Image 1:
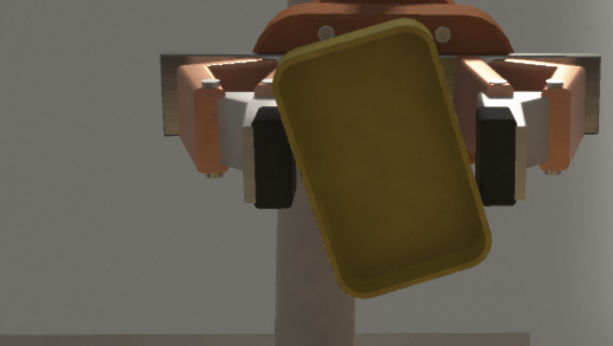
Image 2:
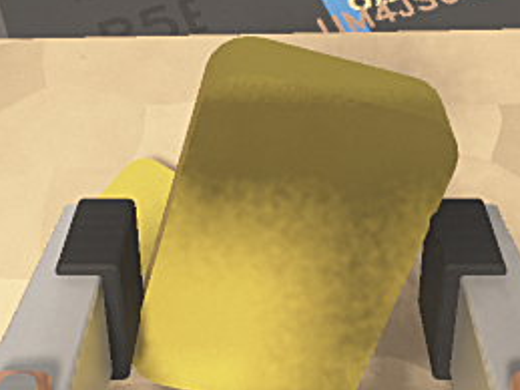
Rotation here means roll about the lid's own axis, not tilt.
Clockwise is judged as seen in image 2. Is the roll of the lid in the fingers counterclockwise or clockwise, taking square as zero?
clockwise
